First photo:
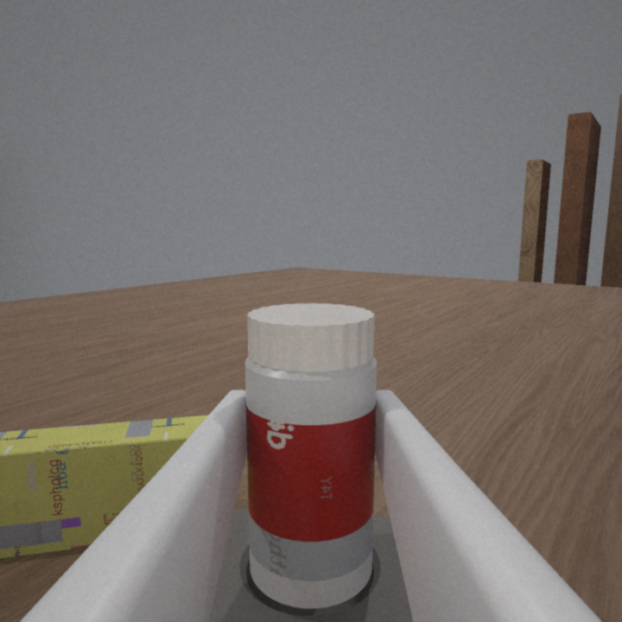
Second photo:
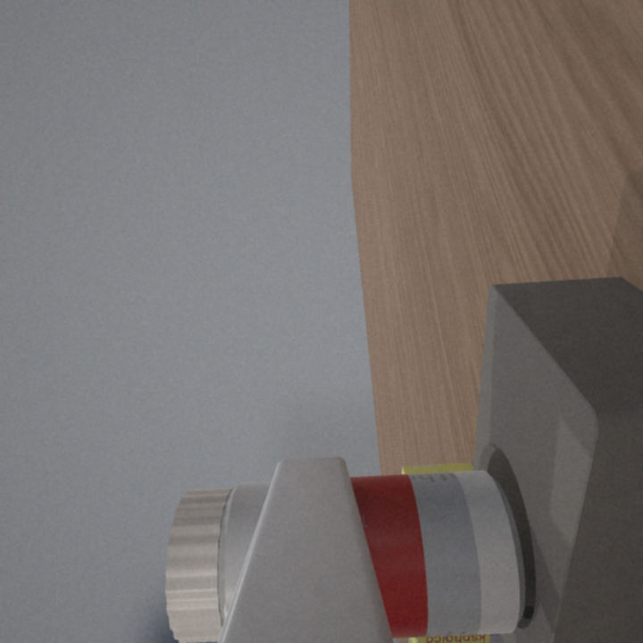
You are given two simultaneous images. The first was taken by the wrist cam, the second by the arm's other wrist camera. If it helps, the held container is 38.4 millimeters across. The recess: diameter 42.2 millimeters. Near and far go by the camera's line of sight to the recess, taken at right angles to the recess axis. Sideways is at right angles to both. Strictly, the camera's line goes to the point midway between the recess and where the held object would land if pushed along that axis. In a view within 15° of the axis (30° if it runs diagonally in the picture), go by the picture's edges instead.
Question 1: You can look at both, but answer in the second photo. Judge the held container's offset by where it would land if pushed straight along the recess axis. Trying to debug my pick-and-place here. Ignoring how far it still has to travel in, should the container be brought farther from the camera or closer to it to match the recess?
Farther

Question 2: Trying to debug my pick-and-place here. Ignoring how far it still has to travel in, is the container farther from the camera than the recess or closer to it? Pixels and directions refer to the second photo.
Closer
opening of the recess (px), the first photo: [310, 561]
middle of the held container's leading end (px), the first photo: [310, 567]
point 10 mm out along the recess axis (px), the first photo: [310, 534]
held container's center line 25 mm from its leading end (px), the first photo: [310, 495]
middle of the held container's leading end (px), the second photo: [500, 546]
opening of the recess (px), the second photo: [502, 529]
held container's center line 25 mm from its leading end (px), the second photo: [404, 551]
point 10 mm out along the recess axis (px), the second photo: [465, 531]
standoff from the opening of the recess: 2 mm
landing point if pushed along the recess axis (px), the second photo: [509, 546]
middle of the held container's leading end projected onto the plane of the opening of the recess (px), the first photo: [310, 574]
